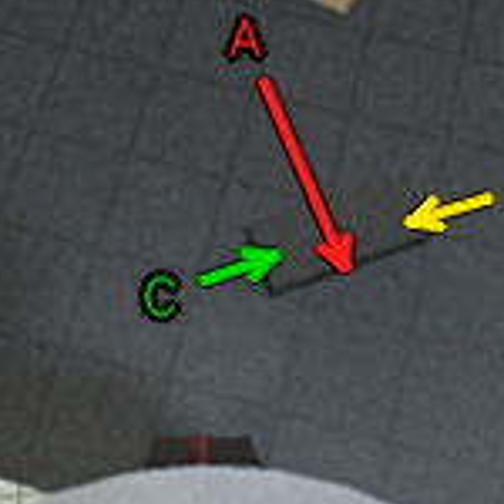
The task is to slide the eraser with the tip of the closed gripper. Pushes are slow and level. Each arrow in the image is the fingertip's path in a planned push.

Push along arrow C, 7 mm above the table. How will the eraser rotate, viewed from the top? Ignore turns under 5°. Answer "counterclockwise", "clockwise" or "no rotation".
no rotation
